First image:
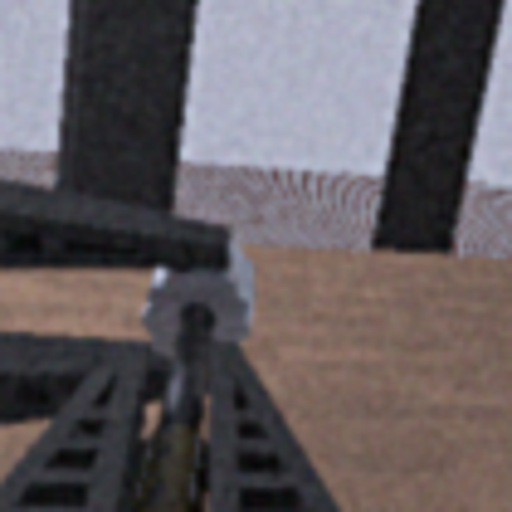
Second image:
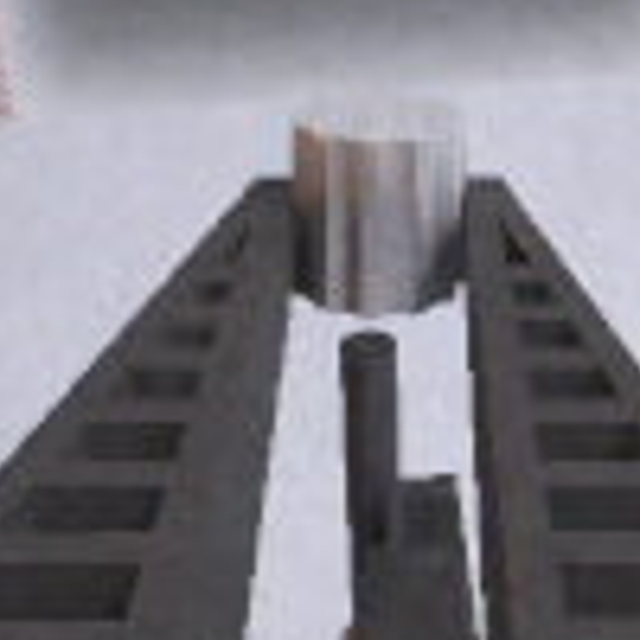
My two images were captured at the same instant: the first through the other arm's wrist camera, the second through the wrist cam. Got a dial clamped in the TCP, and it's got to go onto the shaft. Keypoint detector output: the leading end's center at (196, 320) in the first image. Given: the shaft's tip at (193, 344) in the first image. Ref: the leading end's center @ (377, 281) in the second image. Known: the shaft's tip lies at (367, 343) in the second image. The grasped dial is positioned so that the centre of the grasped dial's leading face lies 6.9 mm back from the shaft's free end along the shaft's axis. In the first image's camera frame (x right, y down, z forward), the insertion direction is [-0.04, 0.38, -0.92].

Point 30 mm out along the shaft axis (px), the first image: (203, 278)
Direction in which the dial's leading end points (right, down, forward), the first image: [-0.08, 0.42, -0.90]
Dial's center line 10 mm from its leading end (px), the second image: (377, 187)
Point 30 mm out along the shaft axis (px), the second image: (356, 60)
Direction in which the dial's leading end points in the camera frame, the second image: [-0.02, 0.96, 0.29]
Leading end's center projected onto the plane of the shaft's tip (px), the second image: (379, 343)
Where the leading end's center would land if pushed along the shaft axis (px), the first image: (193, 336)
